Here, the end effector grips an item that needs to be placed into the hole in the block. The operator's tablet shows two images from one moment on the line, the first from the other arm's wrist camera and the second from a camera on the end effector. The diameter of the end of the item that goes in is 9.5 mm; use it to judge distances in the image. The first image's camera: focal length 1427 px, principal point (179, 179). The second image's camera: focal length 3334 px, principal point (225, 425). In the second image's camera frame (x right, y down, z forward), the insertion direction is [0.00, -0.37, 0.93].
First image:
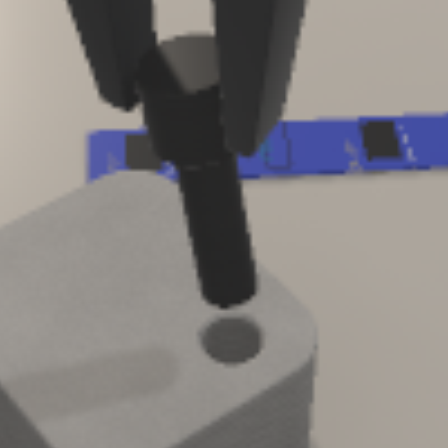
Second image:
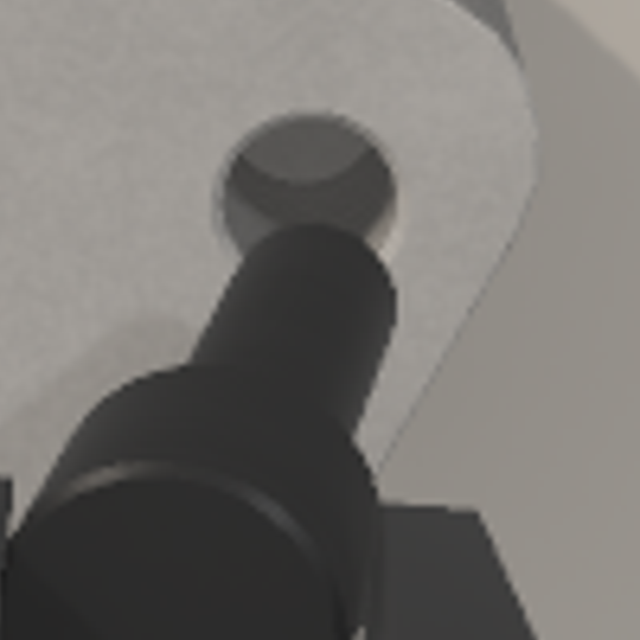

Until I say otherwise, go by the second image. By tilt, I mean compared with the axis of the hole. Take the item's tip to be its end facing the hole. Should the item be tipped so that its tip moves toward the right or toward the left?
Its tip should move toward the left.
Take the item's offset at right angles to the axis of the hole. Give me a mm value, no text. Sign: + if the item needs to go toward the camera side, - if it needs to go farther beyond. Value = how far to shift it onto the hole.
1
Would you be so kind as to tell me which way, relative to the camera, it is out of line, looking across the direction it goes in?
Away from the camera
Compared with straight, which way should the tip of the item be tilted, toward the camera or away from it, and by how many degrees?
Toward the camera, 2°
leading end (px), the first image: (229, 288)
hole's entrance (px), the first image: (232, 338)
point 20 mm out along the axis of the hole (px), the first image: (233, 258)
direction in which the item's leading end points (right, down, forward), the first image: [0.16, 0.77, 0.62]
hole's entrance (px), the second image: (309, 206)
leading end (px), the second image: (313, 304)
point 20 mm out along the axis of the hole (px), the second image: (318, 321)
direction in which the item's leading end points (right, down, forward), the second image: [0.17, -0.35, 0.92]
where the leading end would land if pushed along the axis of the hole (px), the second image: (307, 225)
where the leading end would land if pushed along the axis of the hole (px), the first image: (228, 342)
